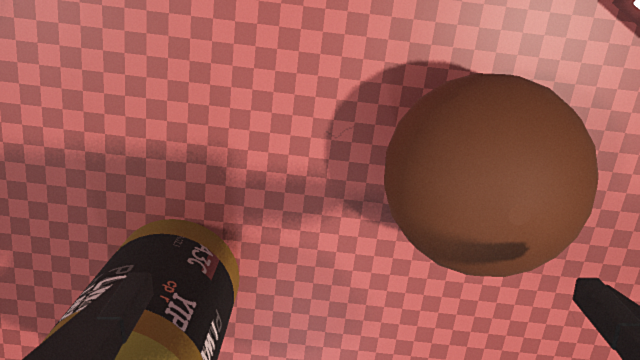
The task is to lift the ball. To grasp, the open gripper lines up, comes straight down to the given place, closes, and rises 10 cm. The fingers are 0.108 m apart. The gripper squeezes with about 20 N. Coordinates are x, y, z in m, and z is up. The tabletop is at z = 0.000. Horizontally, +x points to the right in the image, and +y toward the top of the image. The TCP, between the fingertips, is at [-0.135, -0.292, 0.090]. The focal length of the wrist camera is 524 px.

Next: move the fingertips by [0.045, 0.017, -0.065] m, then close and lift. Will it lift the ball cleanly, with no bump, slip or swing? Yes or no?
Yes
